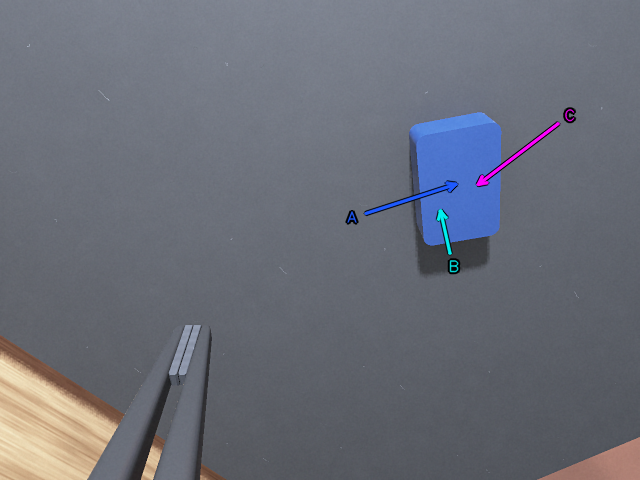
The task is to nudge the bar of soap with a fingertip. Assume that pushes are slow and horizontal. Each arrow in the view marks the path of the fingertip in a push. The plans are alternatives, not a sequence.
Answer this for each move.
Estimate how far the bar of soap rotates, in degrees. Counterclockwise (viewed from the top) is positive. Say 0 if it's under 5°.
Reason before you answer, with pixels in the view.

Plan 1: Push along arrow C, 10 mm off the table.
Center of mass: (454, 181)
Path: (558, 123) to (478, 184)
Looking along the push, its line passes 14 mm left of the center of mass.
Pushing on the left turns it clockwise.
Answer: -16

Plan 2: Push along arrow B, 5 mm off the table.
Center of mass: (454, 181)
Path: (449, 253) to (440, 211)
Looking along the push, its line passes 13 mm left of the center of mass.
Pushing on the left turns it clockwise.
Answer: -11
